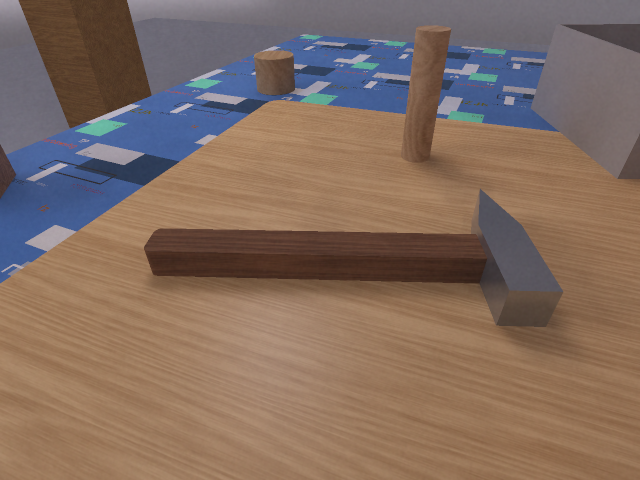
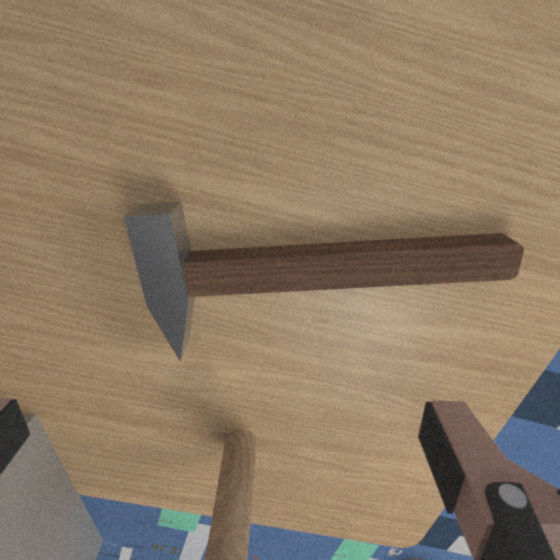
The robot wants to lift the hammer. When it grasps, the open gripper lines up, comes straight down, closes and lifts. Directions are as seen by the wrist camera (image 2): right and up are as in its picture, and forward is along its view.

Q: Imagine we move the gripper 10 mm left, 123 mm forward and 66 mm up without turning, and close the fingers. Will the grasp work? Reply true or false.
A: false

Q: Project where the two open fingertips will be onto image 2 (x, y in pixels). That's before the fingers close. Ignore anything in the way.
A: (147, 229) and (325, 229)

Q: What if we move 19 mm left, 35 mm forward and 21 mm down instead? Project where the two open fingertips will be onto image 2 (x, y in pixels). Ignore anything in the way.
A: (37, 439) and (329, 441)

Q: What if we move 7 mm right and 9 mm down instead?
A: (51, 449) and (448, 452)

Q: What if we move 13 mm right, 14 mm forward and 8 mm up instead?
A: (98, 373) and (448, 375)

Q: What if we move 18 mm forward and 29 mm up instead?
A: (64, 302) and (399, 303)

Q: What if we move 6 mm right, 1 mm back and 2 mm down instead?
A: (46, 425) and (445, 427)

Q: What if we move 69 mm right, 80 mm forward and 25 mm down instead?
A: (283, 409) and (505, 410)

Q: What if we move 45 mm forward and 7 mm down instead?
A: (103, 392) and (377, 394)
